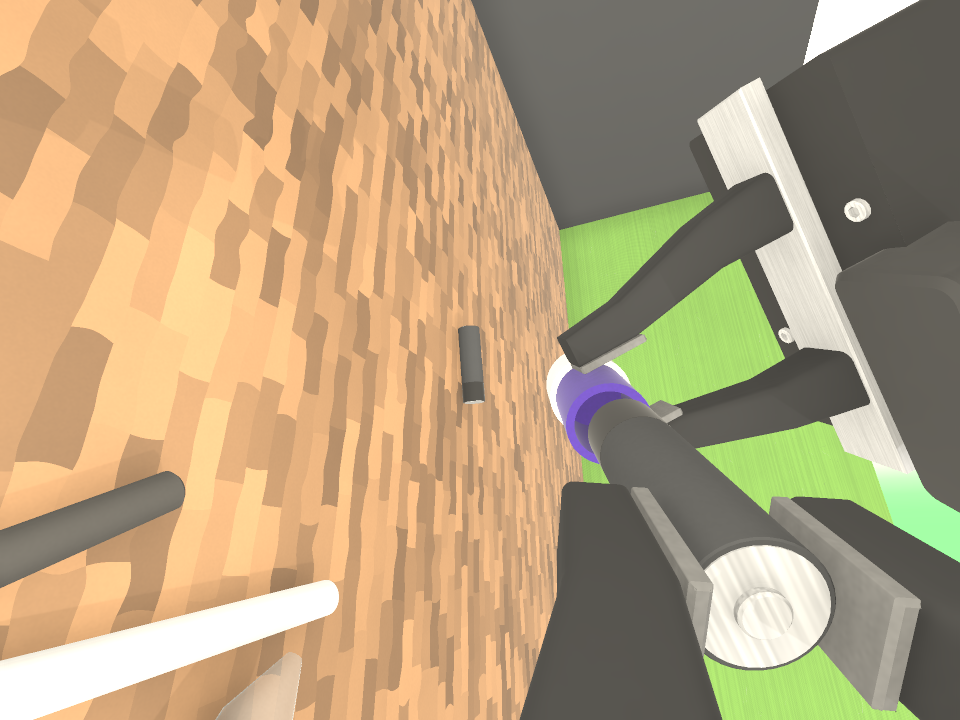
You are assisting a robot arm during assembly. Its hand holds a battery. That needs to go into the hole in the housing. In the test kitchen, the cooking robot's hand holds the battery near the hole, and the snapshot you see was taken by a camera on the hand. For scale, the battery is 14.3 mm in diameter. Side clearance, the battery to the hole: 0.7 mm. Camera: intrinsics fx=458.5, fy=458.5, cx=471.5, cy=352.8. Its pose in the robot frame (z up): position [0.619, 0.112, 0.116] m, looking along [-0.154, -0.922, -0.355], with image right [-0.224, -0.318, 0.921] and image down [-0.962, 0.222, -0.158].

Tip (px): (623, 432)
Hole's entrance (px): (609, 424)
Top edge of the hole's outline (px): (611, 391)
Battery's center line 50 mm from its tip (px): (759, 608)
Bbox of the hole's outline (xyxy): [574, 391, 644, 457]
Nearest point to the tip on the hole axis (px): (621, 444)
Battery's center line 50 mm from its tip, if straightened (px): (751, 613)
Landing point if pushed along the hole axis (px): (610, 414)
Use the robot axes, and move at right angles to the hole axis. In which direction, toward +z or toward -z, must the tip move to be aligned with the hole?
-z
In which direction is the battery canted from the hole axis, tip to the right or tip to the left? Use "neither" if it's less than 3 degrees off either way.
neither
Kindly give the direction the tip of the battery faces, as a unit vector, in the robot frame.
[-0.01, -0.97, -0.26]
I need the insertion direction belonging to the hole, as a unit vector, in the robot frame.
[0.00, -0.97, -0.25]
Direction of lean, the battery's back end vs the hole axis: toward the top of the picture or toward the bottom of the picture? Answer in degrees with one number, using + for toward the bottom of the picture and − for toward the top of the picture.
-1
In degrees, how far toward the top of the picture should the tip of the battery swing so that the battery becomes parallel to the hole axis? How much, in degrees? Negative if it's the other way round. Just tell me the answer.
1
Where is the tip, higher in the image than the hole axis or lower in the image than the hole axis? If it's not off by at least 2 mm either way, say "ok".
Higher
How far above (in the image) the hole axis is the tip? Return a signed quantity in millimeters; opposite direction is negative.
2.5
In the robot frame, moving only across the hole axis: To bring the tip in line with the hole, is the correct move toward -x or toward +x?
-x
